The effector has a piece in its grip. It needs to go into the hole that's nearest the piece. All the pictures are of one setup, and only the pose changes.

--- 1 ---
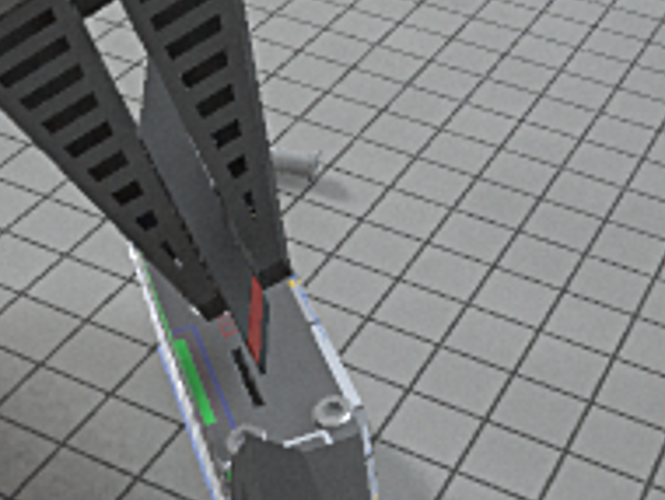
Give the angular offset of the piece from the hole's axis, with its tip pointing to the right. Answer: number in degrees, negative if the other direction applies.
9

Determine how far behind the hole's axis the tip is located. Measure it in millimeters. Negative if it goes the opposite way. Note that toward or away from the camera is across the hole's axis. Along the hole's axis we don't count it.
0.3

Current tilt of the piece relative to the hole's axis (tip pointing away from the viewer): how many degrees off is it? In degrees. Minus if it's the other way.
9
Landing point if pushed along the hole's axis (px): (272, 369)
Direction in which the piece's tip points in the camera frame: [0.30, 0.44, 0.85]
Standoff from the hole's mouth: 7.4 mm

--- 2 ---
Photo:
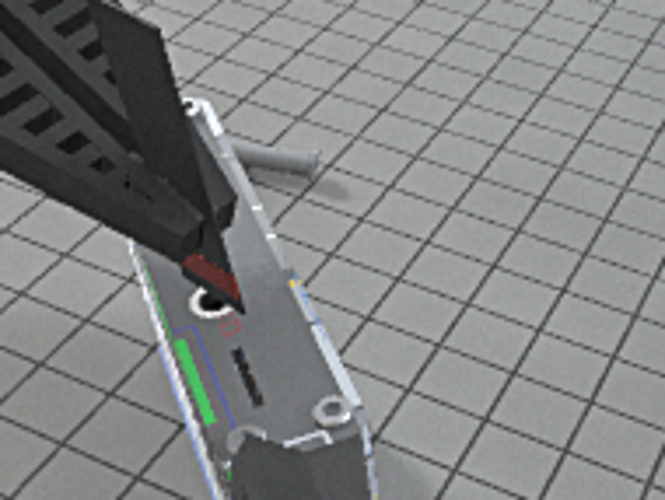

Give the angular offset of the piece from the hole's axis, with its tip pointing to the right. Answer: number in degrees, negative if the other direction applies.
3

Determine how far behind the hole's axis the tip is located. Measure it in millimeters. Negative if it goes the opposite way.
5.3

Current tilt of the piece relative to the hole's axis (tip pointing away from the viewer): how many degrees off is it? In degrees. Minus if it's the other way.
7
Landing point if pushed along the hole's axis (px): (230, 359)
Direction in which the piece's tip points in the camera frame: [0.20, 0.49, 0.85]
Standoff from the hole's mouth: 15.8 mm

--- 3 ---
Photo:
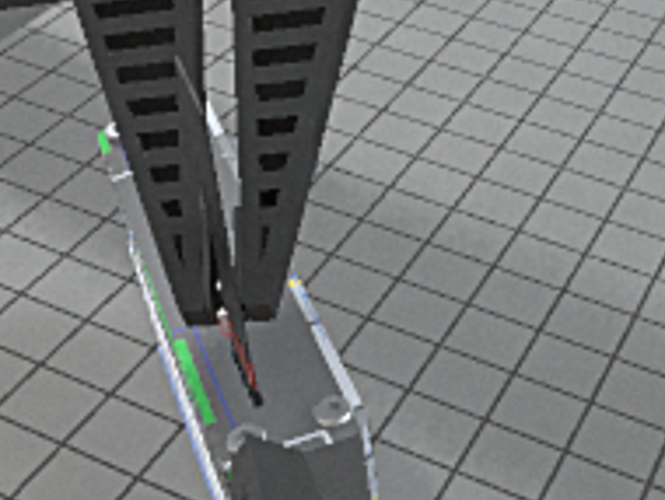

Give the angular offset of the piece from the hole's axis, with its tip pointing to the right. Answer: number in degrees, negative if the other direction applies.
-2

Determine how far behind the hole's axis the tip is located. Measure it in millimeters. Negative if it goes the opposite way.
-5.4

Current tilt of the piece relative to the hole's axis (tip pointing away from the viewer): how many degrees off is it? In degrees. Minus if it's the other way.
2
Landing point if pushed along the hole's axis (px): (251, 397)
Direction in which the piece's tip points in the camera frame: [0.14, 0.58, 0.80]
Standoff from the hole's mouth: 5.7 mm
